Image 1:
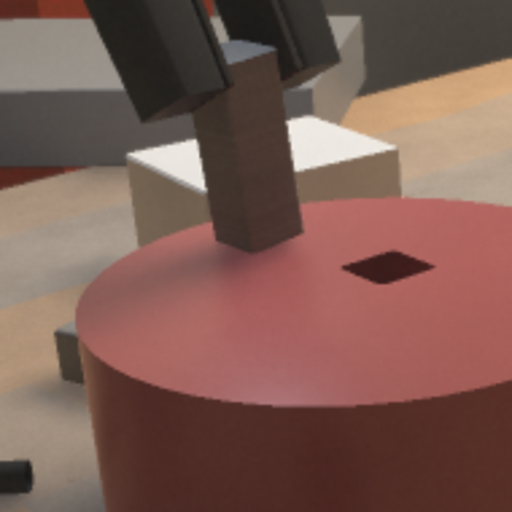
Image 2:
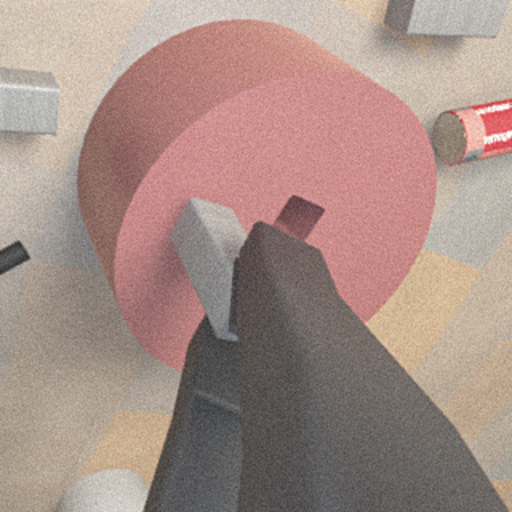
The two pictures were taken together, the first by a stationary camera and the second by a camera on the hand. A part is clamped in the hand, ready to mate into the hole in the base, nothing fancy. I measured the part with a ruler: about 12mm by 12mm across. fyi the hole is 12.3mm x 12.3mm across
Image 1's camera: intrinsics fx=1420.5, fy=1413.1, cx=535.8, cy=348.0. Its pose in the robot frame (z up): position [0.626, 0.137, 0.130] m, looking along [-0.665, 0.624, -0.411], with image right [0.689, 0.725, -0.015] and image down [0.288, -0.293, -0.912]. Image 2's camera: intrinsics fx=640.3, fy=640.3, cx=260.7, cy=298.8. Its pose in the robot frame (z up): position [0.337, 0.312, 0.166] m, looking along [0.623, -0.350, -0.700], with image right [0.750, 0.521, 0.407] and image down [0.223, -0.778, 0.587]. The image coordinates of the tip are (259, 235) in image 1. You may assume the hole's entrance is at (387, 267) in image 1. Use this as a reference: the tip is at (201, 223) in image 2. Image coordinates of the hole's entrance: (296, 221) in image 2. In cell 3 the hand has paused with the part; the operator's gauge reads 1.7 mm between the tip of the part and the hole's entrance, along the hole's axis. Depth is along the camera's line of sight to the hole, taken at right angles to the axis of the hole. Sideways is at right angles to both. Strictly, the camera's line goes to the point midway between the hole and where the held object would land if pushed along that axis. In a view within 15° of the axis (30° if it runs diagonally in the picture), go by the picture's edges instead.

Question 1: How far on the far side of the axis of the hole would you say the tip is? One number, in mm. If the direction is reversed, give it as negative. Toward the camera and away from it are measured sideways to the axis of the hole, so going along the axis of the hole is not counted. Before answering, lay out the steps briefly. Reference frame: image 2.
Image 2: tip at (201, 223), hole at (296, 221)
Image 1: tip at (259, 235), hole at (387, 267)
Let g be the gap along the axis, d the offset away from image 2's camera, and s the offset to the right in image 2
s ≈ -18.7 mm
In image 2 it looks -14.6 mm out along the axis: 0.67 g + 0.74 d + 0.06 s = -14.6
In image 1 it looks 7.0 mm out along the axis: 0.94 g - 0.35 d + 0.08 s = 7.0
Solving: g = 1.7 mm, d = -19.7 mm
Answer: -19.7
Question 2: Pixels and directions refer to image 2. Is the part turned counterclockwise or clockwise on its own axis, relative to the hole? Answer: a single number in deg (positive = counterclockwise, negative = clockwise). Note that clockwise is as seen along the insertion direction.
4
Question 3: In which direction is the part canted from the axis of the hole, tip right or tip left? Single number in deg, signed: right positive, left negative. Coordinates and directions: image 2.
4
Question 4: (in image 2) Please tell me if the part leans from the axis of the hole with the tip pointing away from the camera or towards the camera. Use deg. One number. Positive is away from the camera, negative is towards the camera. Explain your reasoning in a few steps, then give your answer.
Tip at (201, 223)
20 mm back along its center line: (230, 277)
If it were straight, that would be at (233, 270)
The difference has a component of 3.0 px away from the camera
At about 3.49 px/mm, that's 3.0 / 3.49 = 0.9 mm
Its back end leans asin(0.9 / 20) = 3° that way, so its tip points towards the camera
Answer: -3
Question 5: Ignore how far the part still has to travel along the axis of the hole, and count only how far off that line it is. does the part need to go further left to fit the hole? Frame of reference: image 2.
no
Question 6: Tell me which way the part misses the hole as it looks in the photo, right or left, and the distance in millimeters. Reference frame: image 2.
Left, 18.7 millimeters
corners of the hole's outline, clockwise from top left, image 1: (337, 267), (393, 249), (438, 267), (381, 286)
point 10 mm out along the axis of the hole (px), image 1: (384, 212)
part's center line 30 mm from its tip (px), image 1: (232, 74)
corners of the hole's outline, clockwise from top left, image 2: (292, 193), (326, 208), (300, 247), (266, 234)
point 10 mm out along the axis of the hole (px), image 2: (314, 241)
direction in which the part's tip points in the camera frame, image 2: [-0.37, -0.65, 0.66]
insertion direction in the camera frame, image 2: [-0.41, -0.59, 0.70]
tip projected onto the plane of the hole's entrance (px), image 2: (198, 219)
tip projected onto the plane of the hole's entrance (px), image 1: (260, 244)
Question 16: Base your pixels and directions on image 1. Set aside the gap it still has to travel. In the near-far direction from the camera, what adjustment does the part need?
Move it nearer the camera.
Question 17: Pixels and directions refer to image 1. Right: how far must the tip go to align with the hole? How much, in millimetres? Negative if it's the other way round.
21.8
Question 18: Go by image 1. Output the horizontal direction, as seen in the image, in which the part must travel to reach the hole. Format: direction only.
right
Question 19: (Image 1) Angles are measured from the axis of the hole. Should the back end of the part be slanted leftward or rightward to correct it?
It should be slanted rightward.
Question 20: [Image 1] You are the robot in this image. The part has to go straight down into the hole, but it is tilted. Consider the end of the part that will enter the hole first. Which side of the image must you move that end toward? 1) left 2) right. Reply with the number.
1
